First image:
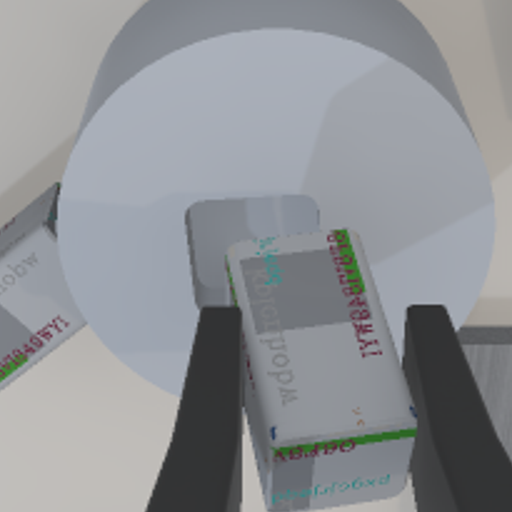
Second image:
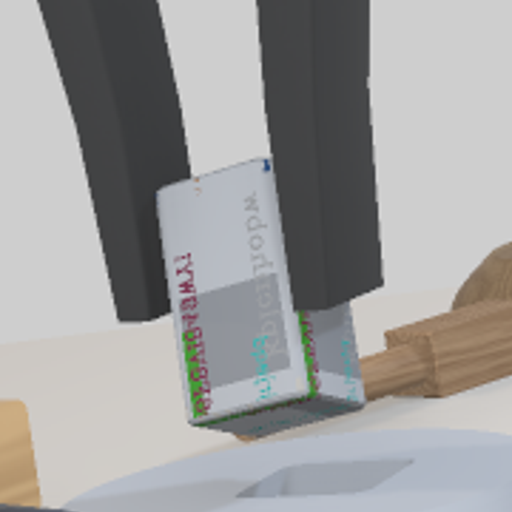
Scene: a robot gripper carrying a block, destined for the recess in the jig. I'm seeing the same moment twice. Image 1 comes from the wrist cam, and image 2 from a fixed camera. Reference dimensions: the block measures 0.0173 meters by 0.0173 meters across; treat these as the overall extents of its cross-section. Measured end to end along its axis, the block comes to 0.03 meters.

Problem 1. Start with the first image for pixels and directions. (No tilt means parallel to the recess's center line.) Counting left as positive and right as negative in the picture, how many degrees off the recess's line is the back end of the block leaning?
-10.0°
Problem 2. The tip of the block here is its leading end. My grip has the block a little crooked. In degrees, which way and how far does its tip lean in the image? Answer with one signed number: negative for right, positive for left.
10.0°
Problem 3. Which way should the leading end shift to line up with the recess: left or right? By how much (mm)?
4.6 mm left
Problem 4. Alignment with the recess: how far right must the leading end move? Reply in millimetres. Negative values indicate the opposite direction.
-4.6
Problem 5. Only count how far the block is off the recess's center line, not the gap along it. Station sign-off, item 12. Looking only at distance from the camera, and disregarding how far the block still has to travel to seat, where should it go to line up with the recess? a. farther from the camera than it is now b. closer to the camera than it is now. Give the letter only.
a
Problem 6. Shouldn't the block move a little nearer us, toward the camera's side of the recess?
No
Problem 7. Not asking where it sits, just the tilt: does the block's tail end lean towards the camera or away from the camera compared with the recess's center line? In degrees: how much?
19.0° away
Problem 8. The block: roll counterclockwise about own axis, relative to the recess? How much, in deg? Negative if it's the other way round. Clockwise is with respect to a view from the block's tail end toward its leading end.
-4.1
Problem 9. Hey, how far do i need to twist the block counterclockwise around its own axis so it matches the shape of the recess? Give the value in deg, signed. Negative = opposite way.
4.1
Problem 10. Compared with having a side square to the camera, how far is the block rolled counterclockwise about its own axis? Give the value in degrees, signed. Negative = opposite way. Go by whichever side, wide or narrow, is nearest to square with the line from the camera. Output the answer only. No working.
-12.4
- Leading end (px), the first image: [290, 277]
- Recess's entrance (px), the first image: [255, 256]
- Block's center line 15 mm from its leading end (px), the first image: [314, 368]
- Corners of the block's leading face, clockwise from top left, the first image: [228, 242], [356, 227], [345, 309], [228, 324]
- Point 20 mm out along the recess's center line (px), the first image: [255, 336]
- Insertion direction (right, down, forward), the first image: [-0.04, -0.52, 0.85]
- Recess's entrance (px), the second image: [325, 478]
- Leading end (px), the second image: [277, 416]
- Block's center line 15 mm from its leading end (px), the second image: [259, 298]
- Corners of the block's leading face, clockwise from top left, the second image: [186, 424], [301, 394], [367, 408], [255, 437]
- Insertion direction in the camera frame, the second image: [0.15, 0.99, 0.08]
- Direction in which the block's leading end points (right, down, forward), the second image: [0.13, 0.95, -0.28]
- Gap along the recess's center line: 8.2 mm
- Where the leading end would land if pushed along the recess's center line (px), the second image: [287, 482]
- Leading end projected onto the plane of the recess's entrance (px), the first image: [288, 247]
